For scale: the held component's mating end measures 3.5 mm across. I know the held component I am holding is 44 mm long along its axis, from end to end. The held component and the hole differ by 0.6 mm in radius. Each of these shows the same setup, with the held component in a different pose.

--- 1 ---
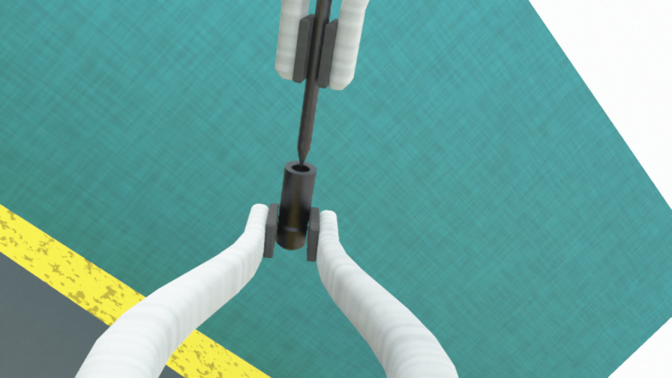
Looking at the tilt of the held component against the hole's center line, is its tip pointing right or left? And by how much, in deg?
0.0°

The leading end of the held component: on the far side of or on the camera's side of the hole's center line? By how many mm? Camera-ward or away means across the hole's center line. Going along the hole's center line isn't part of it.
0 mm

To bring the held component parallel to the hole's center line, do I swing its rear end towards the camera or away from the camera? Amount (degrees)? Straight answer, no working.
0.0°
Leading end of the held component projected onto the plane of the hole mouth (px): (300, 167)
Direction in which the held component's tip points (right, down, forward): [-0.16, 0.88, 0.45]

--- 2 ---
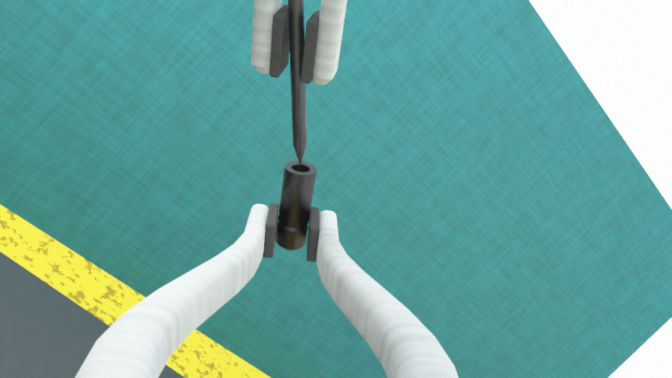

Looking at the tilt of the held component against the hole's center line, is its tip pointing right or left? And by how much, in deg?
Right, 8.8°

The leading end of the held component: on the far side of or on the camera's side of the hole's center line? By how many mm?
Camera's side, 1 mm

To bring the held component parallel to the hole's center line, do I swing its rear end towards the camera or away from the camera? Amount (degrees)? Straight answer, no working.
Towards, 2.0°
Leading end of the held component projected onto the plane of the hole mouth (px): (299, 169)
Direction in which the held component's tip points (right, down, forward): [0.00, 0.90, 0.43]
